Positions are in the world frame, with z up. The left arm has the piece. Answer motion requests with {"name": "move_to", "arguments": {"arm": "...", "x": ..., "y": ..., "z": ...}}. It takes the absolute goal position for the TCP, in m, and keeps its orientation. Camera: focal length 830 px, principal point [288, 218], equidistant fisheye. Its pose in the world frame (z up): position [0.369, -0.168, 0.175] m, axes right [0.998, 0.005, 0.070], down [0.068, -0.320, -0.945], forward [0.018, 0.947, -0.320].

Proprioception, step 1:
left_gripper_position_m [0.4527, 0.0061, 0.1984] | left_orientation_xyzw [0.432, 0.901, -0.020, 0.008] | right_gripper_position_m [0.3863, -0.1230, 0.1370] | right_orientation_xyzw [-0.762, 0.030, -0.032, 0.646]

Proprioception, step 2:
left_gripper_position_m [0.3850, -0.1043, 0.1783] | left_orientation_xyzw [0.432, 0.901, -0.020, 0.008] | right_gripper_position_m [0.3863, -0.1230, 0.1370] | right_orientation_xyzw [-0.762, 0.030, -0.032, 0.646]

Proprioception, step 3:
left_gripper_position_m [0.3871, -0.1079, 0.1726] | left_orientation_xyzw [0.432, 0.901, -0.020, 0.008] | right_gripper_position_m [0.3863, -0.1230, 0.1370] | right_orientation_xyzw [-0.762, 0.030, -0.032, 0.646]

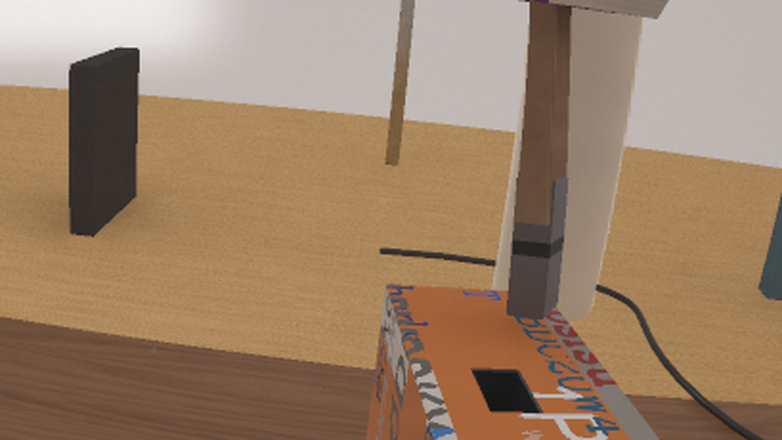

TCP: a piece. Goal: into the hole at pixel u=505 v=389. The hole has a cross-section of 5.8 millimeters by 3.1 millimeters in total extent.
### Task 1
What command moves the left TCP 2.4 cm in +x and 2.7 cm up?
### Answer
{"name": "move_to", "arguments": {"arm": "left", "x": 0.4111, "y": -0.1079, "z": 0.1996}}
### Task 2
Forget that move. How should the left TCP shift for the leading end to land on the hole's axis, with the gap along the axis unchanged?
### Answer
{"name": "move_to", "arguments": {"arm": "left", "x": 0.3828, "y": -0.1178, "z": 0.1732}}
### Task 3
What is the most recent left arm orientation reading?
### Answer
[0.432, 0.901, -0.020, 0.008]
